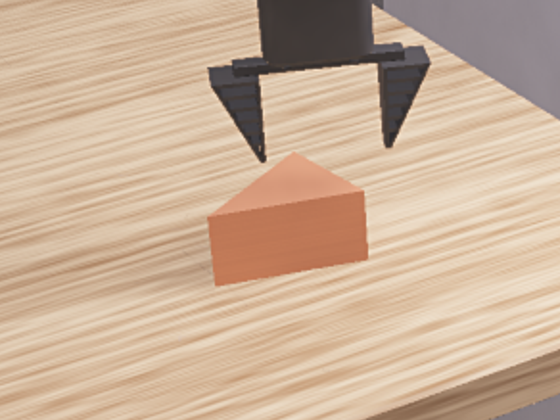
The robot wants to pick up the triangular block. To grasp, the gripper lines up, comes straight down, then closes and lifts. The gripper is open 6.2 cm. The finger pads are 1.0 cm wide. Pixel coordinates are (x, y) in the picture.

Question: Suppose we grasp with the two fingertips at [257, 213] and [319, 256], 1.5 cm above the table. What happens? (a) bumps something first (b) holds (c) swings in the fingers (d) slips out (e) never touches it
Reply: b
